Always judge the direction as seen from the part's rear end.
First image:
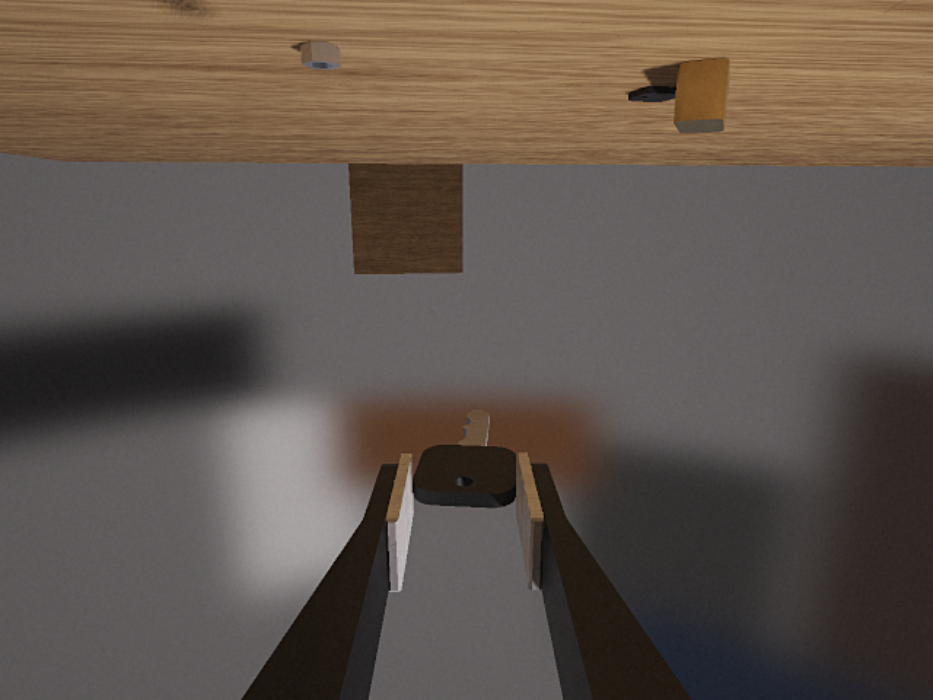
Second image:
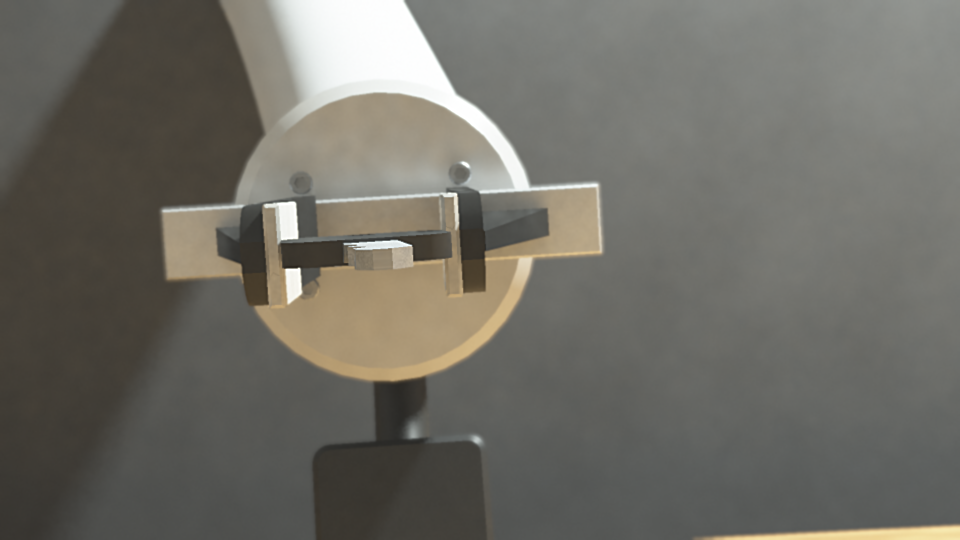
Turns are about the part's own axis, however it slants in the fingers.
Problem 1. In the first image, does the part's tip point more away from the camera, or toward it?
Away
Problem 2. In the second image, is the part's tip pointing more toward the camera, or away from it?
Toward
